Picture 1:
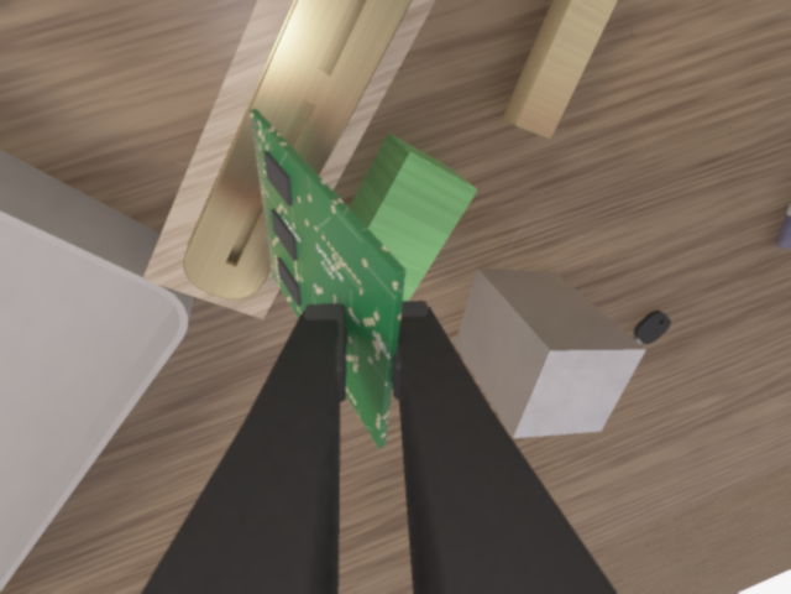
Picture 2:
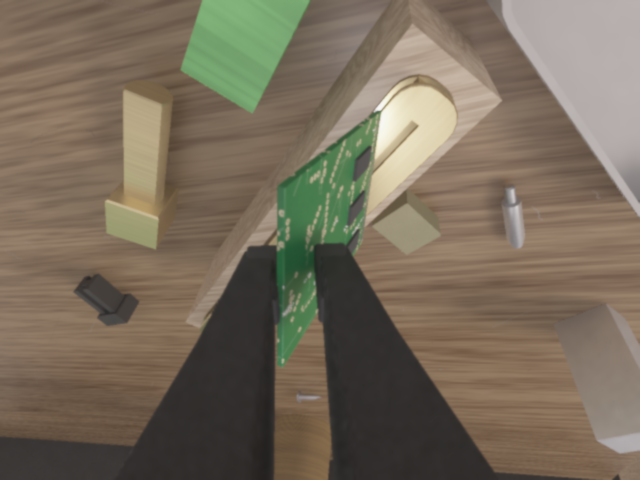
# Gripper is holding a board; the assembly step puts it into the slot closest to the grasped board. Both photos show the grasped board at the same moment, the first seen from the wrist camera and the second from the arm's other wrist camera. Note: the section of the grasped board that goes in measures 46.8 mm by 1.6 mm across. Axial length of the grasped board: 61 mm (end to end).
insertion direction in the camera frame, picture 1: [-0.26, -0.51, 0.82]
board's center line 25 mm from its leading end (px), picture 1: [305, 259]
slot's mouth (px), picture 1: [267, 189]
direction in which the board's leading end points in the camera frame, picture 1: [-0.52, -0.61, 0.60]
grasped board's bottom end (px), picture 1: [265, 203]
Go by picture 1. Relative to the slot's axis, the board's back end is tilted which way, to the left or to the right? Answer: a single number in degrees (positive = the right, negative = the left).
17.4
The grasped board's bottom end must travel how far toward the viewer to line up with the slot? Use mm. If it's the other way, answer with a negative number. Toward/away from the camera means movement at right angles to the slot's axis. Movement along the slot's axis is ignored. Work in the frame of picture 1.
2
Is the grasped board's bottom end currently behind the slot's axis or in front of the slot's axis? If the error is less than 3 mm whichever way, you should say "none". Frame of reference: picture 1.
none
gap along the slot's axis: 6 mm
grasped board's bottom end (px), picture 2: [369, 182]
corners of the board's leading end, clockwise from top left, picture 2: [377, 110], [382, 111], [362, 241], [358, 239]
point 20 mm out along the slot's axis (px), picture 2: [364, 212]
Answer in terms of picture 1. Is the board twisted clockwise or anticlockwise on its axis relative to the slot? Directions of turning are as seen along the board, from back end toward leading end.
anticlockwise
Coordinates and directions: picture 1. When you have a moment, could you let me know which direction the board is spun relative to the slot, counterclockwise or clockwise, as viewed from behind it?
Counterclockwise
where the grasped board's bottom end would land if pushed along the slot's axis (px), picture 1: [264, 195]
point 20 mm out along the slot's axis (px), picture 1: [270, 217]
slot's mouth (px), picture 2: [366, 175]
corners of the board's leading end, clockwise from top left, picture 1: [249, 111], [256, 110], [277, 273], [272, 274]
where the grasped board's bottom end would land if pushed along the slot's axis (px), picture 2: [369, 171]
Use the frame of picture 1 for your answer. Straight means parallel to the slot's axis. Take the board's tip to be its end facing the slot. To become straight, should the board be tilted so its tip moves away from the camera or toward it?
It should be tilted so its tip moves away from the camera.
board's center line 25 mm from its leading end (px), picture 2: [342, 215]
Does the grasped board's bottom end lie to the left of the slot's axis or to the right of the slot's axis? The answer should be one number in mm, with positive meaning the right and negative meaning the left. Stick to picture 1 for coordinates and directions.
-1
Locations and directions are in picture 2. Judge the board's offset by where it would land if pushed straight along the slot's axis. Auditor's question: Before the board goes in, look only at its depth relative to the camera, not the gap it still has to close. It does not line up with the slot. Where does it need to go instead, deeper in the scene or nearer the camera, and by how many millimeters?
Deeper in the scene, 1 mm
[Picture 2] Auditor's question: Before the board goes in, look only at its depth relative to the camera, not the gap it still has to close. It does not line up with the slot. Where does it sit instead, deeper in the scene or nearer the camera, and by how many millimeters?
Nearer the camera, 1 mm
